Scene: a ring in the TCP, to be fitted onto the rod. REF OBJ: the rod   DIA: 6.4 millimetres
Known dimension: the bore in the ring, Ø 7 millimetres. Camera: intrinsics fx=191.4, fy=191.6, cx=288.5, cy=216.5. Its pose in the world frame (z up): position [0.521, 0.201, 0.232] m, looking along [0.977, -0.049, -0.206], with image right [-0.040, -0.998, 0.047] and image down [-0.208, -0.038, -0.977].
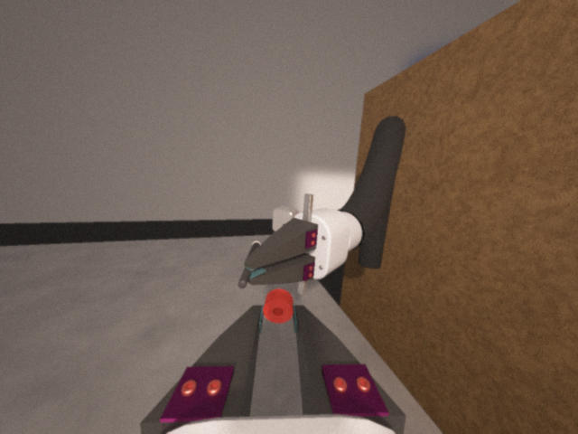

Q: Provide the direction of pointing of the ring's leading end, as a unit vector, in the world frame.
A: [0.99, -0.08, 0.11]
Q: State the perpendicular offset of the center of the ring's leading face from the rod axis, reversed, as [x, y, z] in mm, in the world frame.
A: [0.1, 27.6, 7.8]
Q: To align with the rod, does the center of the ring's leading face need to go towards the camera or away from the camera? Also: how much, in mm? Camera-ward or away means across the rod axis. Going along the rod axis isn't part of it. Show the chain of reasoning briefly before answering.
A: Leading end at (279, 300), rod at (241, 285)
Gap along the axis ≈ 5.1 mm
Pushed straight on, it lands at (279, 295)
Its miss has a component of 4.7 px away from the camera
Scale that way ≈ 1.24 px/mm
Offset = 4.7 / 1.24 = 3.8 mm
So: Towards, 3.8 mm
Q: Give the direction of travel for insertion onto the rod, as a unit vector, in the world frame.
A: [1.00, 0.00, -0.01]
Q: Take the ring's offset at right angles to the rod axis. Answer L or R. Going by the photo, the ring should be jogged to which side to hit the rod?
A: L
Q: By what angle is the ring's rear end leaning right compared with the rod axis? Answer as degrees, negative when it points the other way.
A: -4
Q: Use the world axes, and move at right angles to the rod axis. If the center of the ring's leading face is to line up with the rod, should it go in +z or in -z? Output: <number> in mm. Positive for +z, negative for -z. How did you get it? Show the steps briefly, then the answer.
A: Move right ≈ -28.4 mm, along [0.00, -0.99, -0.14]
Move away from the camera ≈ -3.8 mm, along [-0.01, 0.14, -0.99]
z: -28.4 × -0.14 + -3.8 × -0.99 = 7.7 mm
So: 7.7
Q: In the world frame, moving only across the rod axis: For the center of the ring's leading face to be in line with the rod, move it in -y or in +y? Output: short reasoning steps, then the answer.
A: Move right ≈ -28.4 mm, along [0.00, -0.99, -0.14]
Move away from the camera ≈ -3.8 mm, along [-0.01, 0.14, -0.99]
y: -28.4 × -0.99 + -3.8 × 0.14 = 27.6 mm
So: +y
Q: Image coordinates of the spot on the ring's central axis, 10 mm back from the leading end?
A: (278, 311)
